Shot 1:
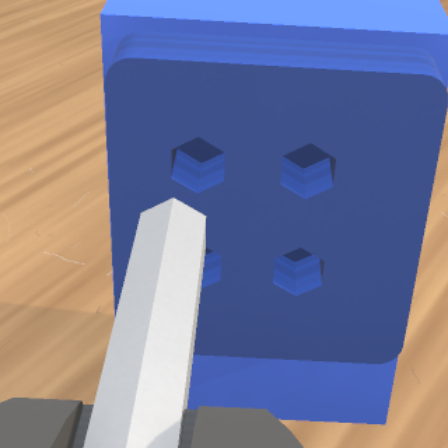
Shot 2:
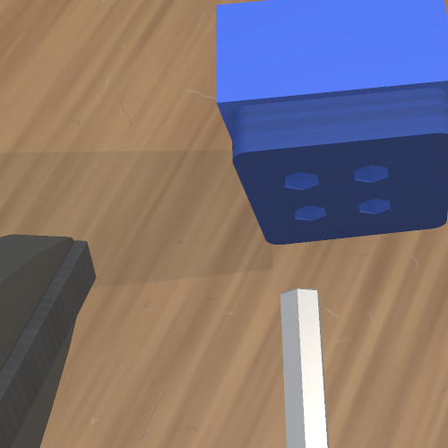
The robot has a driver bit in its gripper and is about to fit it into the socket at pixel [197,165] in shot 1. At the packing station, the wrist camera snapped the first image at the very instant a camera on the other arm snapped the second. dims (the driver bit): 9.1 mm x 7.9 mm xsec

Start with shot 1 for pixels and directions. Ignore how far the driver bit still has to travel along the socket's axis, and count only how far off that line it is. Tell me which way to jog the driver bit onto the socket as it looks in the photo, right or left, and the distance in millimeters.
Right, 1.8 millimeters
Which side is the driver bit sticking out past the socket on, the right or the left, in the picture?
left
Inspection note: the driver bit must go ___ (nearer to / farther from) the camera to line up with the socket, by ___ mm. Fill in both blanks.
Farther from, 5.7 mm
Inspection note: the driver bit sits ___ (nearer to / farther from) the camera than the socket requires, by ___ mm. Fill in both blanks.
Nearer to, 5.7 mm
